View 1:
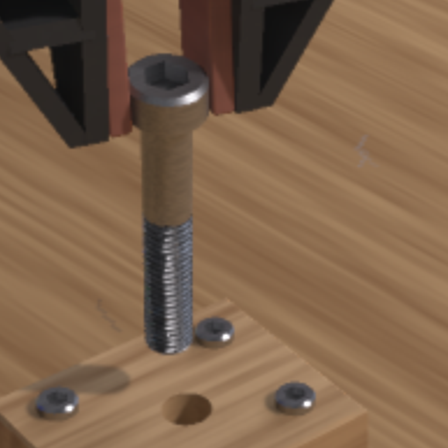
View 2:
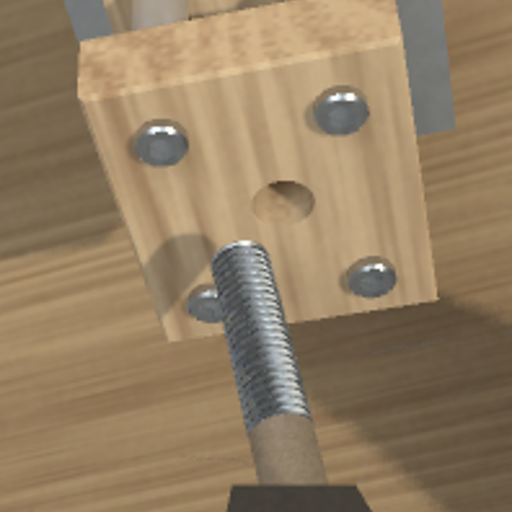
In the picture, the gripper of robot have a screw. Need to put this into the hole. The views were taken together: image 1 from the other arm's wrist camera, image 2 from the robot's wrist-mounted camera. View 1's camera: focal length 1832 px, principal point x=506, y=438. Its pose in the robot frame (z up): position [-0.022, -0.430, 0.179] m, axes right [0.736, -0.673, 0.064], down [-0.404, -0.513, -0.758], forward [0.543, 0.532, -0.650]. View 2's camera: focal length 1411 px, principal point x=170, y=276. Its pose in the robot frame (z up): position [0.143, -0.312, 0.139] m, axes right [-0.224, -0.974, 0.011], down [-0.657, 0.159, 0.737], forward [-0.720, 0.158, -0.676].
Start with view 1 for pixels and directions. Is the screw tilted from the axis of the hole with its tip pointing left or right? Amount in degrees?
left, 2.5°
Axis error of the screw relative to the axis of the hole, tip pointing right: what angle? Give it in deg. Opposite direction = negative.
-2.5
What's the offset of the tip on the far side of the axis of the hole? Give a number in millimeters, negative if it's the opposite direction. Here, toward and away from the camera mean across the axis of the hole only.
3.7
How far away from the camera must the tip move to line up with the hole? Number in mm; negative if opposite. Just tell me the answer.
-3.7
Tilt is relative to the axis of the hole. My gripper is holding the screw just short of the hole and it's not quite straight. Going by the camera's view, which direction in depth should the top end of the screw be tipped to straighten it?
Away from the camera
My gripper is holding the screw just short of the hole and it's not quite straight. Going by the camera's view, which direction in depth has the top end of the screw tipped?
Toward the camera
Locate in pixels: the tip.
x=168, y=339
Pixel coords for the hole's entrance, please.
x=186, y=409
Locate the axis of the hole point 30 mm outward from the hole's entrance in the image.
x=170, y=165
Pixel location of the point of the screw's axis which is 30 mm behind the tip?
x=166, y=107
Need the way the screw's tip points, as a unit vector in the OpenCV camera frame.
[-0.13, 0.67, 0.73]
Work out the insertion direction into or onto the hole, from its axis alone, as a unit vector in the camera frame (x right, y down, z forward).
[-0.06, 0.76, 0.65]
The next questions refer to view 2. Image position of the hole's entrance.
x=283, y=203
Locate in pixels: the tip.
x=239, y=260
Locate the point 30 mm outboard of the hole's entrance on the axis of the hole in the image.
x=311, y=504
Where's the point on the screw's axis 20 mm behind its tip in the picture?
x=287, y=460
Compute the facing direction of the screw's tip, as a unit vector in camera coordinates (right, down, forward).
[-0.14, -0.73, 0.67]
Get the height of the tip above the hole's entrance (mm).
6.4 mm
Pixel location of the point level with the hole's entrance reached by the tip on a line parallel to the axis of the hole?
x=236, y=204
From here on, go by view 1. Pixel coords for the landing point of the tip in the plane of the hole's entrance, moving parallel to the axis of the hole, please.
x=171, y=387
